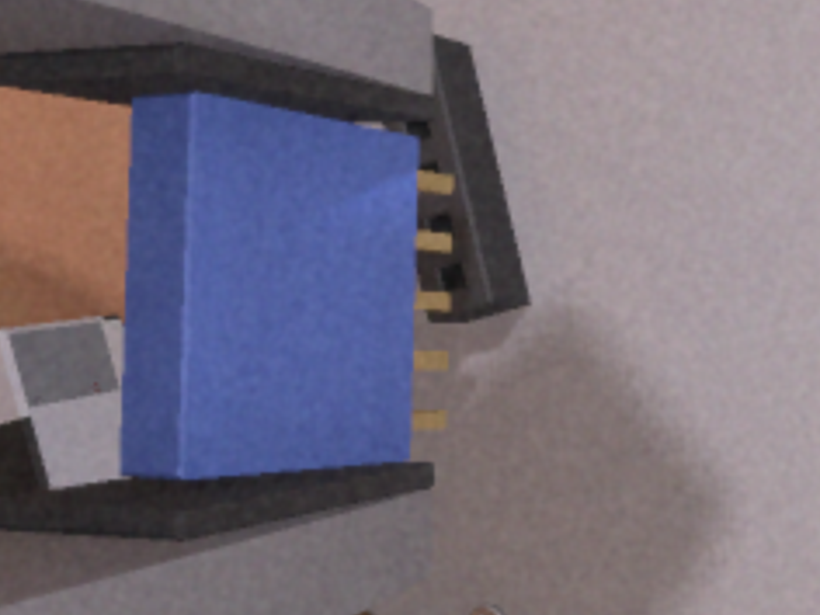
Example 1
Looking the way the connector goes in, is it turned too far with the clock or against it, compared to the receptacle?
With it
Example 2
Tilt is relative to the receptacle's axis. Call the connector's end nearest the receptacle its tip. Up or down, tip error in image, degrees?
Down 2°
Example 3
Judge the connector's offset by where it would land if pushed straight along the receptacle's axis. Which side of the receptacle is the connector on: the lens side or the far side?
the lens side
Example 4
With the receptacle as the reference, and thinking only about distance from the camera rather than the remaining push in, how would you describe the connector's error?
Closer to the camera than the target
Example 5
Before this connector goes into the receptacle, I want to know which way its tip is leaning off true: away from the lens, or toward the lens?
Toward the lens
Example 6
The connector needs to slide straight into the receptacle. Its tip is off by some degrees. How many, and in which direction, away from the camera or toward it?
8 degrees, toward the camera.
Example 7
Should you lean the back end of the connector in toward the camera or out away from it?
toward
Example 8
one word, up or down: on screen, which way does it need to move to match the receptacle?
up
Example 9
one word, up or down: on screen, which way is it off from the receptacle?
down
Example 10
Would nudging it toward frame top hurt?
No
